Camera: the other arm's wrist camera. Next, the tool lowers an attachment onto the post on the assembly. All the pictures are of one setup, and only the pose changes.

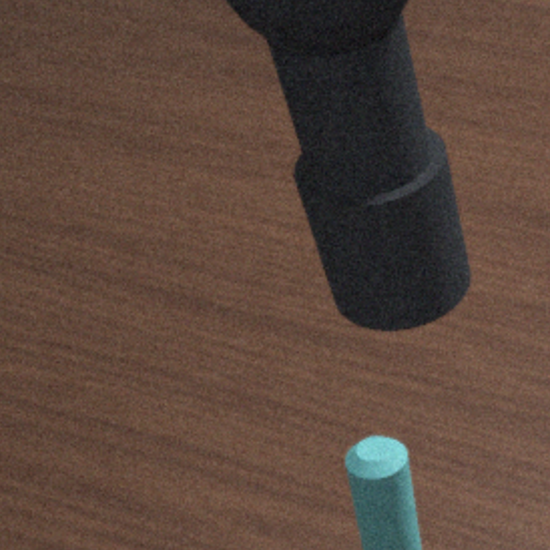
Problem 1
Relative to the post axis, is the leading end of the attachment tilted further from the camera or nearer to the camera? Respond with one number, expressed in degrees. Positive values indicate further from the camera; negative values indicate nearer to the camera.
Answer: +5
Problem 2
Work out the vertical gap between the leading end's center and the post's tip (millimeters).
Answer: 25.7 mm

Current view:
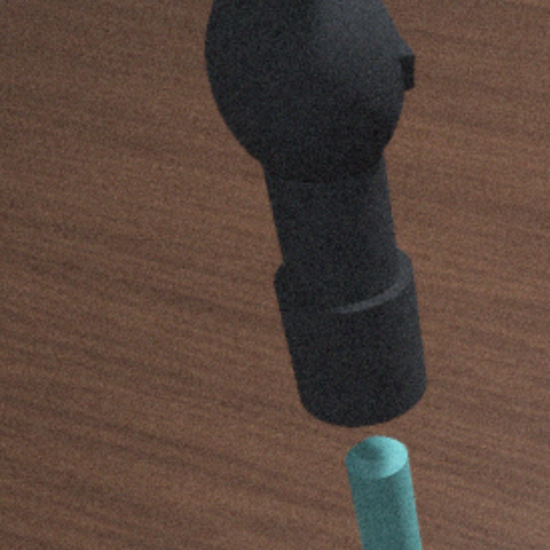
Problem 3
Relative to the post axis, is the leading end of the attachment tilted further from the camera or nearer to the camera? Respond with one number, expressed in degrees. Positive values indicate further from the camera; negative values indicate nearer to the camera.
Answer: 0
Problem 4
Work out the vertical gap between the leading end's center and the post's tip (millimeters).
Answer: 10.1 mm

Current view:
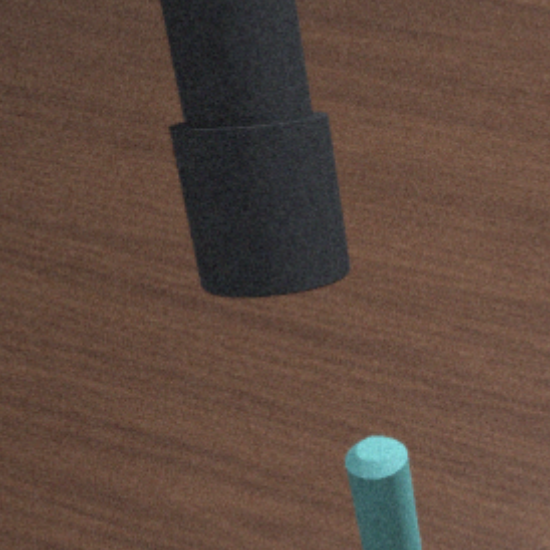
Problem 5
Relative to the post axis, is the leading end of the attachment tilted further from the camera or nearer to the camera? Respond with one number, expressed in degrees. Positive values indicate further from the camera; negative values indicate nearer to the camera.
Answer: -19
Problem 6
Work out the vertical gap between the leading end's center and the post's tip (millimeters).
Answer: 29.5 mm

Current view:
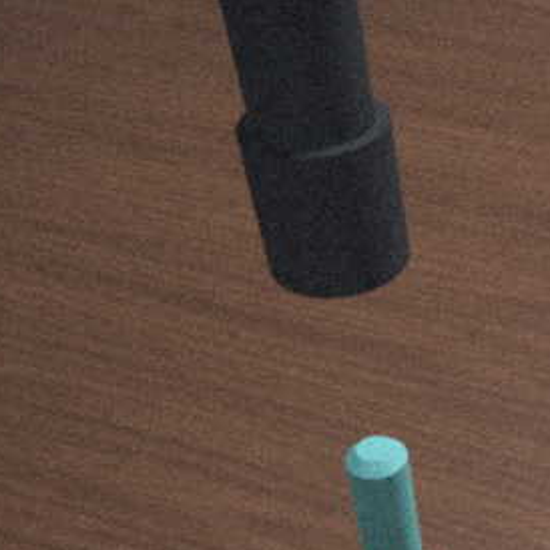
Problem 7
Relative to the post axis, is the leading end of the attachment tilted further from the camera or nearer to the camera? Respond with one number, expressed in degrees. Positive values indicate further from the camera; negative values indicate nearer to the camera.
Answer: +1
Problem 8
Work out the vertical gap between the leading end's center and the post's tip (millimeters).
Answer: 28.4 mm

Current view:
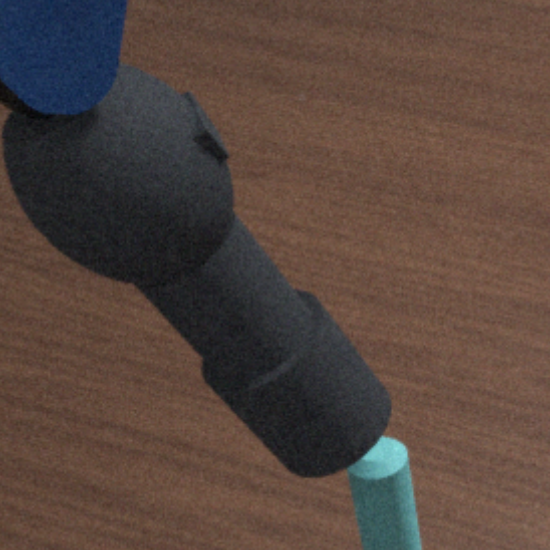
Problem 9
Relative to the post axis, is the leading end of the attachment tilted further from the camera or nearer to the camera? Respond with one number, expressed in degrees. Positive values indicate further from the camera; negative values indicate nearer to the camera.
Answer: +3
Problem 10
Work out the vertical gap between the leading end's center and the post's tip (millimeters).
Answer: 5.9 mm

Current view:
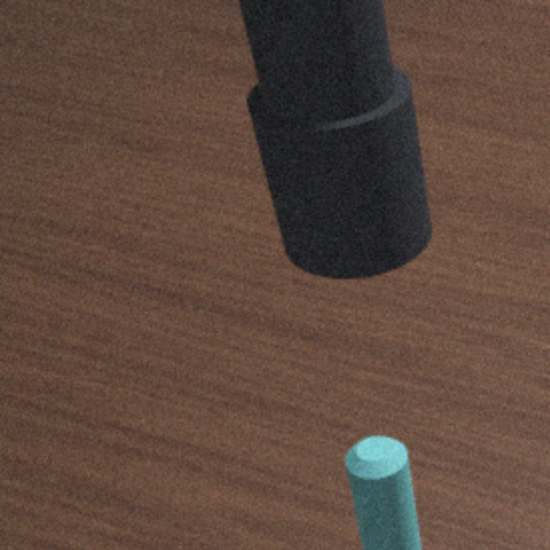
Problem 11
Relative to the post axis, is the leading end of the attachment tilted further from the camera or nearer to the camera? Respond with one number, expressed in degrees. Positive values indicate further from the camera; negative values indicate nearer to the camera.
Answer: +1
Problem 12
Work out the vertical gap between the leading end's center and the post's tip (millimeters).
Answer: 33.3 mm

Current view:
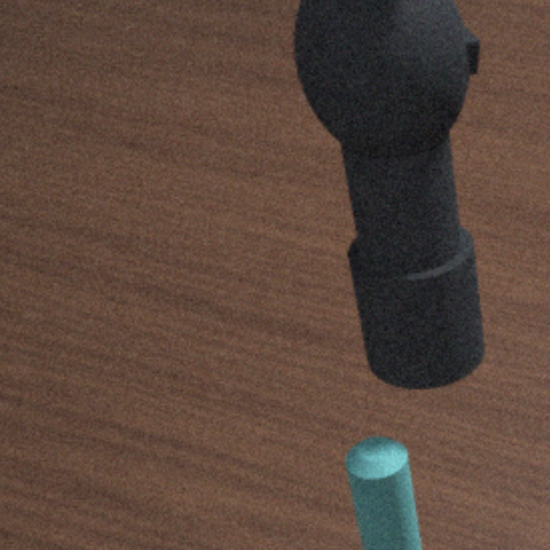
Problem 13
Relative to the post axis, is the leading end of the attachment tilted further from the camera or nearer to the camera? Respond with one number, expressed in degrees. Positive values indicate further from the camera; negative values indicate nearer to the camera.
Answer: -2
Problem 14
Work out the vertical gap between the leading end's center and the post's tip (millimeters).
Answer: 6.3 mm

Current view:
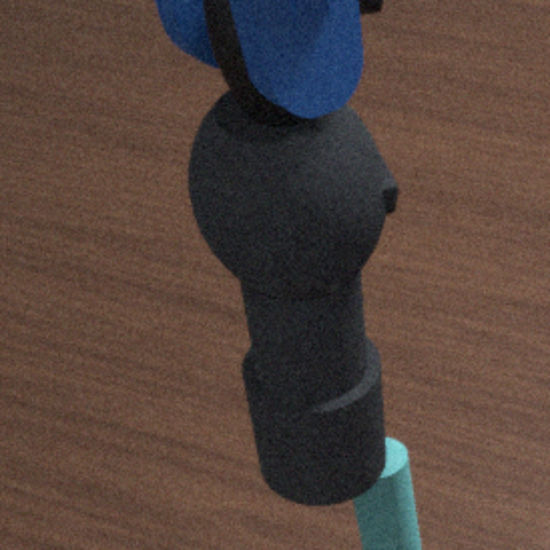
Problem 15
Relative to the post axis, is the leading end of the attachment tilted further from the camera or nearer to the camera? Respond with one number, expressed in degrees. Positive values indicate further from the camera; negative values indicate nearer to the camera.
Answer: +7
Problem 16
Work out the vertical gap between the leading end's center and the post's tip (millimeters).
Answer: 1.1 mm
